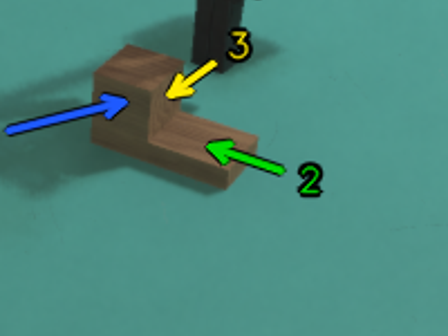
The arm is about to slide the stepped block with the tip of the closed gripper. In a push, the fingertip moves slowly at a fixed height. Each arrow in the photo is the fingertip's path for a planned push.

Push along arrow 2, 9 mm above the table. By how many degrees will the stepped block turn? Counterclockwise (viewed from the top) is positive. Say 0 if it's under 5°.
0
